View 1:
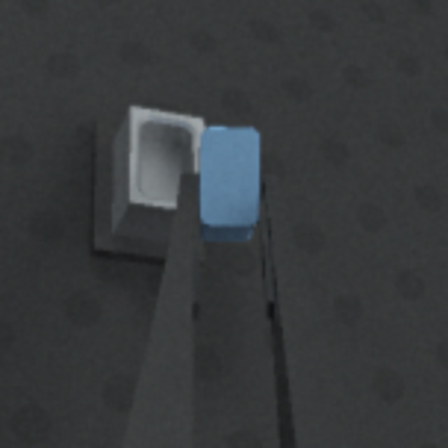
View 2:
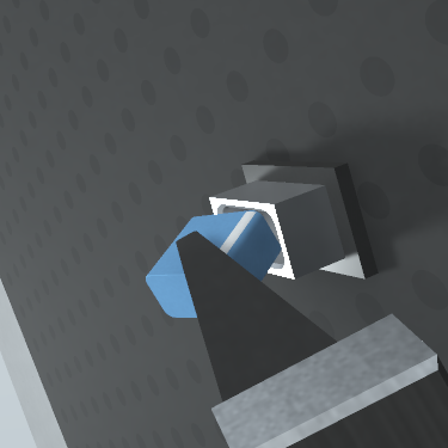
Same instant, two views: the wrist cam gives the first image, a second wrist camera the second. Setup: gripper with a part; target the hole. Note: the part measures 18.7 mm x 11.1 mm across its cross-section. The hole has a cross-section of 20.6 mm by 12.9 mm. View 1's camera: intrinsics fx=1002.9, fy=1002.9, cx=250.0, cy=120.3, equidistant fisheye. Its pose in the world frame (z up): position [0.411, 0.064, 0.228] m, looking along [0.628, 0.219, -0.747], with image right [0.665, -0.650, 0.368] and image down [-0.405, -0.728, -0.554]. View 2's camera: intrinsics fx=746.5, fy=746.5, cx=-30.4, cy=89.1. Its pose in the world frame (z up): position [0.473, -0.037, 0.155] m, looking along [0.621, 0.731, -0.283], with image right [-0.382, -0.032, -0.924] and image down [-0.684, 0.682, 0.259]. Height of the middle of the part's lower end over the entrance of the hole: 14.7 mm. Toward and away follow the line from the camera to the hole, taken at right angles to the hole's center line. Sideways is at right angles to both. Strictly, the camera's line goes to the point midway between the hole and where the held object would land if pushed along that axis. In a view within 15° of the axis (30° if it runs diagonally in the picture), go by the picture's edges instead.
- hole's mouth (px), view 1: [168, 158]
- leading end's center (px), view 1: [225, 196]
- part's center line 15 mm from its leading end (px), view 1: [228, 182]
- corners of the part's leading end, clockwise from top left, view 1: [198, 151], [252, 152], [251, 241], [197, 241]
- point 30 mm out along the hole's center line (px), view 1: [214, 80]
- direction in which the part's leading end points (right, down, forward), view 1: [-0.07, 0.26, 0.96]
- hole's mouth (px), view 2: [249, 235]
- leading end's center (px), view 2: [234, 233]
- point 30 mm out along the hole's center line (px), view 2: [144, 275]
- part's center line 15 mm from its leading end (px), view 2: [202, 278]
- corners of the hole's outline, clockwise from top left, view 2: [217, 207], [269, 213], [284, 267], [230, 255]
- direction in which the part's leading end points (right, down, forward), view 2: [0.64, -0.50, 0.58]
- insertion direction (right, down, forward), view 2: [0.92, -0.26, 0.28]
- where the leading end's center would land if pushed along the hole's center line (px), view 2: [288, 213]
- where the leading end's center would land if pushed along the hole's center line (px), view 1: [201, 230]
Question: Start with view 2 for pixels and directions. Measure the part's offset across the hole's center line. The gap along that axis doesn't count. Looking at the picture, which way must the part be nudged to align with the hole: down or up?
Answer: Down
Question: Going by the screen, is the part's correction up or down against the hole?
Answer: The correction is down on the screen.
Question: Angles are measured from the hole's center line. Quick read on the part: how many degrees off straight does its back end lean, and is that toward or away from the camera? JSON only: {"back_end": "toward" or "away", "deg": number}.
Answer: {"back_end": "toward", "deg": 14.9}
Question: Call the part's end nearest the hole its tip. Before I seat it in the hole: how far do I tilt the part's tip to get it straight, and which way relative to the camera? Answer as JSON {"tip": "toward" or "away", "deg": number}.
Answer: {"tip": "toward", "deg": 14.9}
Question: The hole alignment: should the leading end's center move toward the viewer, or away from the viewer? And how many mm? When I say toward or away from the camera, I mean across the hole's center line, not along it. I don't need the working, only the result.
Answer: 18.5 mm away
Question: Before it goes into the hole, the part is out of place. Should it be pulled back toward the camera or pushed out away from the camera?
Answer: Pushed out
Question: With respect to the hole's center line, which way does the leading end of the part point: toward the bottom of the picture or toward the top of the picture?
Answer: up
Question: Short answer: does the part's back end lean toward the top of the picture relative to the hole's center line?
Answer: no
